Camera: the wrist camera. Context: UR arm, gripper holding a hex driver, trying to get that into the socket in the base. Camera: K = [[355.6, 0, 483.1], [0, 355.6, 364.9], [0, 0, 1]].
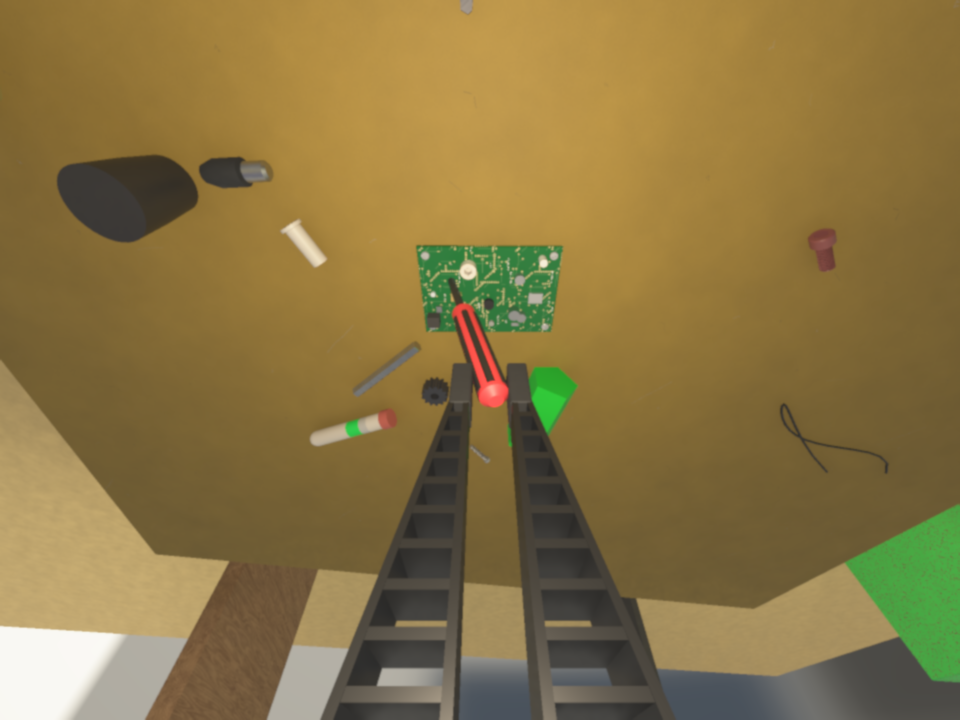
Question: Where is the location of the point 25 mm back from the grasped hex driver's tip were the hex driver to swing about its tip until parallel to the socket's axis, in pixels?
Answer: (447, 299)
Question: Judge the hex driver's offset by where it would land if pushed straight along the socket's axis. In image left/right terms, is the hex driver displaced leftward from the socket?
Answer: Yes
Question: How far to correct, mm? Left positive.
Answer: -10 mm
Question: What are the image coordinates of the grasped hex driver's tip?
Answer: (451, 280)
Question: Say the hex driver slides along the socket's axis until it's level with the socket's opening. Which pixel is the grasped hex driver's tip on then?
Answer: (452, 273)
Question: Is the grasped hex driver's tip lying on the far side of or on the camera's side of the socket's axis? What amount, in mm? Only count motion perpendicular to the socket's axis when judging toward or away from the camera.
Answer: 3 mm to the far side
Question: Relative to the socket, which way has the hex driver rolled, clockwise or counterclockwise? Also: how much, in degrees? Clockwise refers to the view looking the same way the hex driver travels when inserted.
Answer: Hard to tell from this view: probably between 18° clockwise and 15° counterclockwise. A closer look or another angle would help.
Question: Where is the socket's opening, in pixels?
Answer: (468, 272)
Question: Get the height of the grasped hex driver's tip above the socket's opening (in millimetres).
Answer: 10
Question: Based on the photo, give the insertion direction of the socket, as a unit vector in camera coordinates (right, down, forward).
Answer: [0.00, -0.62, 0.78]
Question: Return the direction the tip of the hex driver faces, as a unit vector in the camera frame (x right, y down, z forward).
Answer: [-0.23, -0.61, 0.76]
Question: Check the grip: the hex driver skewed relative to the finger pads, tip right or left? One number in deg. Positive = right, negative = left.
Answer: -13
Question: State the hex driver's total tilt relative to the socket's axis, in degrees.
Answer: 13
